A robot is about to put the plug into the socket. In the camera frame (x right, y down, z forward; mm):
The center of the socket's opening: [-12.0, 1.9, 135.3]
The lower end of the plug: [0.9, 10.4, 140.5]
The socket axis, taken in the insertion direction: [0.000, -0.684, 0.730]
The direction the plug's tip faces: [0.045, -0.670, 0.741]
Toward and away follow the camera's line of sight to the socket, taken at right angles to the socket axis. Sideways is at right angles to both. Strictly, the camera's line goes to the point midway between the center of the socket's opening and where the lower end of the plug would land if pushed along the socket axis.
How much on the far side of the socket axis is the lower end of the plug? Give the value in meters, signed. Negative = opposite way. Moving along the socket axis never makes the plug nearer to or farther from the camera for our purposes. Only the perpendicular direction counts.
0.0090
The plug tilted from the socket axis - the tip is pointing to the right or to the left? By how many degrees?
3 degrees right
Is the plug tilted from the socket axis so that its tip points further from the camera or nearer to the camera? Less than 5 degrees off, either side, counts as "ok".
ok
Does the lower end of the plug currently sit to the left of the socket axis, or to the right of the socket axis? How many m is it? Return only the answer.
0.0134 m right
